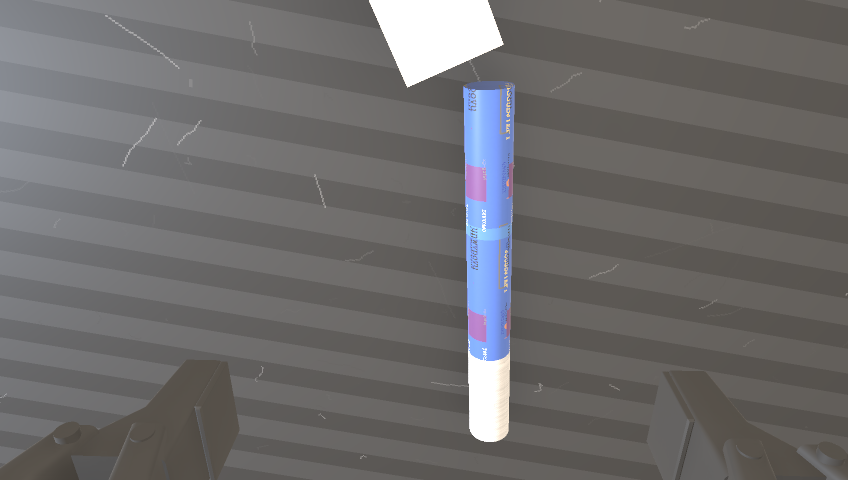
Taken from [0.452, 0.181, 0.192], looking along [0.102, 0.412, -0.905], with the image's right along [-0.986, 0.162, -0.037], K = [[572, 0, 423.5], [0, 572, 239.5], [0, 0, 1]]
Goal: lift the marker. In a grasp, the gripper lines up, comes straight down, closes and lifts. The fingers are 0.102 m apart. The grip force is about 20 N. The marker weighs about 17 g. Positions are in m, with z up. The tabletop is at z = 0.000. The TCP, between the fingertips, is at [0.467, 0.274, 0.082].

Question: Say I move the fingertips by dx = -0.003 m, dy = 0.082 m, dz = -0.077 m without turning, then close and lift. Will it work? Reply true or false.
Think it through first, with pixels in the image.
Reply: Open fingertips: [358, 425] and [599, 431]
Their height above the table: 0.005 m
Way in: clear.
The fingers overlap it by 0.011 m from their tips.
Width at the pads: 0.015 m
Once gripped, the pads press on it head-on.
Weight: about 17 g
Center of mass: [489, 281], 0.067 m horizontally from the middle of where it's gripped
The pads can hold that.
Answer: true
